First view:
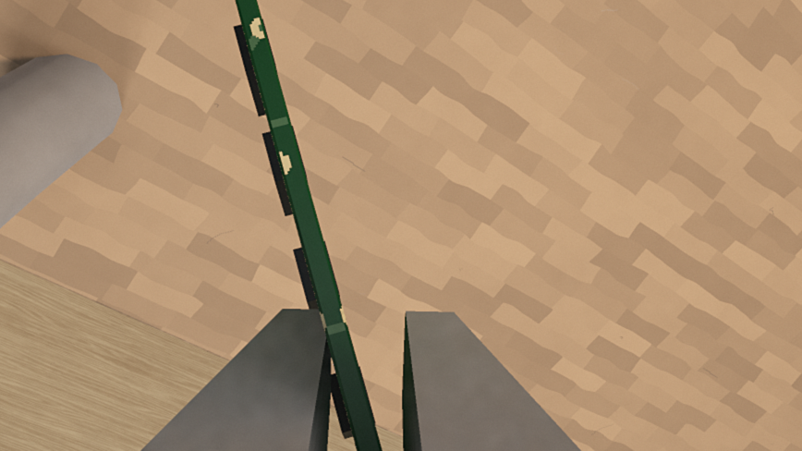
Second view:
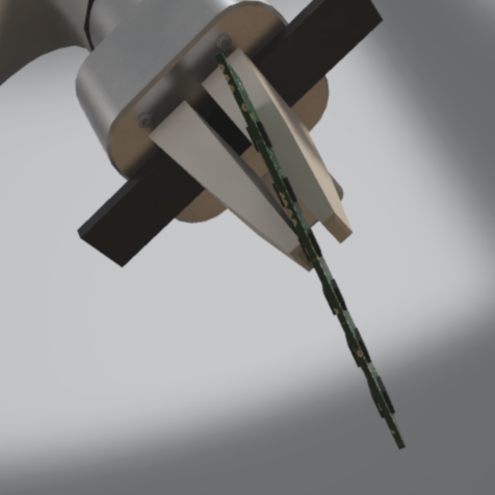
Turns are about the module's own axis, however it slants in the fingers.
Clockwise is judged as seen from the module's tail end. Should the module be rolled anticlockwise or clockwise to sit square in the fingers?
clockwise
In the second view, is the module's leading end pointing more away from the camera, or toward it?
toward
